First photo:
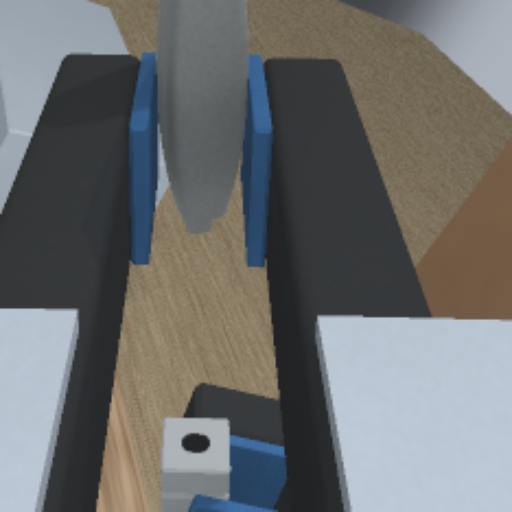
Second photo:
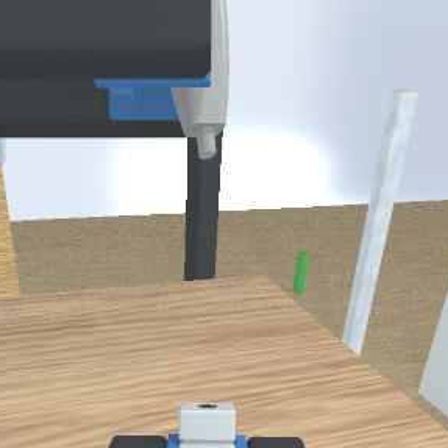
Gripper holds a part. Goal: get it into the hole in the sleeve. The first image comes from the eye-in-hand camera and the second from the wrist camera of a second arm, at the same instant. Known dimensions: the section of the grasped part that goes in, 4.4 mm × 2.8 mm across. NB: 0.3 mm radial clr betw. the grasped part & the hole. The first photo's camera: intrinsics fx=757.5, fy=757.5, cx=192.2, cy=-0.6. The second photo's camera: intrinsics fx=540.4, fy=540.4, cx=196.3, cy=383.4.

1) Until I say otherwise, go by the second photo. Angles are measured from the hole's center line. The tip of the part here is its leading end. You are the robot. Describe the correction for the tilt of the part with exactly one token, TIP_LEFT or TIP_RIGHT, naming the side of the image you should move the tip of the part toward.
TIP_LEFT
